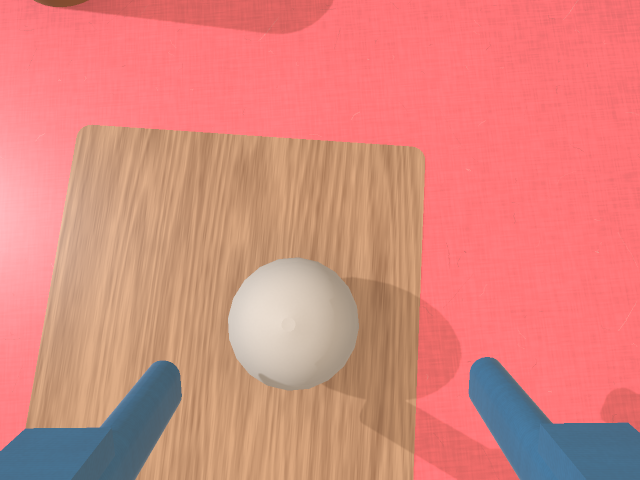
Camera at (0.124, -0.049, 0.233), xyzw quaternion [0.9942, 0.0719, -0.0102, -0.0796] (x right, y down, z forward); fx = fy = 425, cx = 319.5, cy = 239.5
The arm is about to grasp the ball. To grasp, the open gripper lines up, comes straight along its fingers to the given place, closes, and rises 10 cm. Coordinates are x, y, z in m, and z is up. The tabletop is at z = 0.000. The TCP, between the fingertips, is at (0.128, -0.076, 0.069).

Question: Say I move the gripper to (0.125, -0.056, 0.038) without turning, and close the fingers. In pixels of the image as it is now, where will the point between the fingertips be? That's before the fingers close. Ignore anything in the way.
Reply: (325, 325)

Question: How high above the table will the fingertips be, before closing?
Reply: 0.038 m

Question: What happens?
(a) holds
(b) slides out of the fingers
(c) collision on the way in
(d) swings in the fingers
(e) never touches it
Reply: a
